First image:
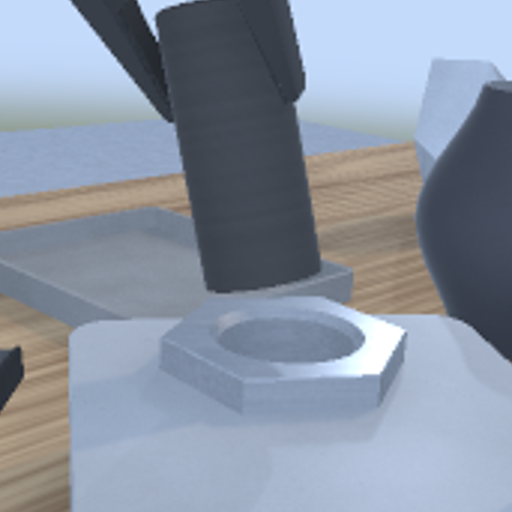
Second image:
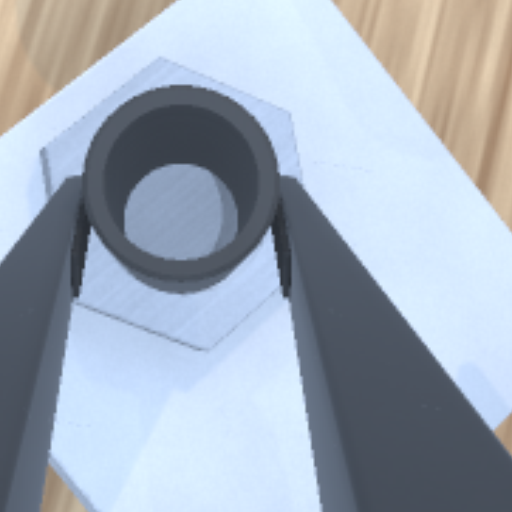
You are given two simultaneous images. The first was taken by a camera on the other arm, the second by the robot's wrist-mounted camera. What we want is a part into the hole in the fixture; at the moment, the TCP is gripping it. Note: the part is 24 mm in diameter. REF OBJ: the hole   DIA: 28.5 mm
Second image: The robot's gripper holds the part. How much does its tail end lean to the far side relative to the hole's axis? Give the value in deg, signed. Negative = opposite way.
-15
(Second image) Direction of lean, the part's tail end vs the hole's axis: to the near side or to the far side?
near side
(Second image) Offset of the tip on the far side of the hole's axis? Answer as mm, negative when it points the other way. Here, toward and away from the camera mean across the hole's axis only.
-5.0
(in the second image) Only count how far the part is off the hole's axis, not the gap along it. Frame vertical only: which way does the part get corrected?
Toward the top
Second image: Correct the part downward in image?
No
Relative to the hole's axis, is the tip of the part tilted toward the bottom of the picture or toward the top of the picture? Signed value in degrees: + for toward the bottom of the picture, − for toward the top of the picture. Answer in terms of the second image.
5
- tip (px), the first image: x=264, y=278
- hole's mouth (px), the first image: x=287, y=333
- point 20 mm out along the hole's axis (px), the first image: x=293, y=240
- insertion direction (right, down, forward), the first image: [-0.07, 0.95, 0.32]
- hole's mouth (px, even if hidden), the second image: x=184, y=201
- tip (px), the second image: x=181, y=220
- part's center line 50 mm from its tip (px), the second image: x=181, y=185
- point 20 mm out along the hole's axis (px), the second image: x=218, y=191
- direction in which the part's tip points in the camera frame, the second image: [0.00, 0.18, 0.98]
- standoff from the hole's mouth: 12.3 mm
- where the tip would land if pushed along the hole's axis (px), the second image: x=162, y=224
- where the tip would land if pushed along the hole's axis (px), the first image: x=260, y=334
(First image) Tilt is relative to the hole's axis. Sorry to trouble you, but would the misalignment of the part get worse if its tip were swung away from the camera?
No
